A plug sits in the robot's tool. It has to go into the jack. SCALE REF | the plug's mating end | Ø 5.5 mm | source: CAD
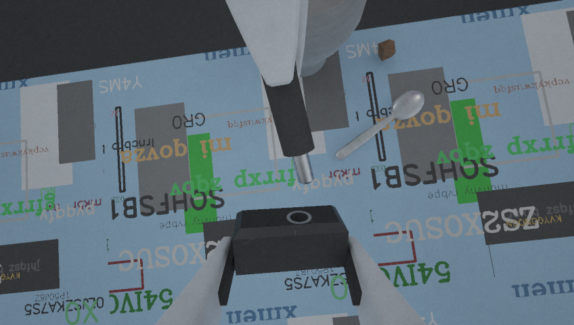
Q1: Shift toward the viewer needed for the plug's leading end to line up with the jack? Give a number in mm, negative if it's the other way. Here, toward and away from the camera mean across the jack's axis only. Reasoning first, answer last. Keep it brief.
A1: Tip at (306, 181), jack at (299, 217)
Gap along the axis ≈ 11.6 mm
Pushed straight in, it lands at (306, 212)
Its miss has a component of 4.8 px away from the viewer
Scale that way ≈ 1.52 px/mm
Offset = 4.8 / 1.52 = 3.2 mm
Answer: 3.2

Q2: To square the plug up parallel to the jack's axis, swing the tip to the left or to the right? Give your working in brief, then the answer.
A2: Tip at (306, 181)
30 mm back along its center line: (283, 91)
If it were straight, that would be at (308, 88)
The difference has a component of 24.5 px to the left
At about 3.38 px/mm, that's 24.5 / 3.38 = 7.2 mm
Its back end leans asin(7.2 / 30) = 14° that way, so its tip points to the right
Answer: left

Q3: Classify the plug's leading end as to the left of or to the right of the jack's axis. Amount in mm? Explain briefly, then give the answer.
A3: Tip at (306, 181), jack at (299, 217)
Gap along the axis ≈ 11.6 mm
Pushed straight in, it lands at (306, 212)
Its miss has a component of 7.3 px to the right
Scale that way ≈ 2.94 px/mm
Offset = 7.3 / 2.94 = 2.5 mm
Answer: right, 2.5 mm

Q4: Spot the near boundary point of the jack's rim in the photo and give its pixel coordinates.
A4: (298, 222)

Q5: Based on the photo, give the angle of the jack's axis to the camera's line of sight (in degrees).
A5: 59 degrees

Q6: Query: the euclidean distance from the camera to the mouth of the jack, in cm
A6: 9.2 cm
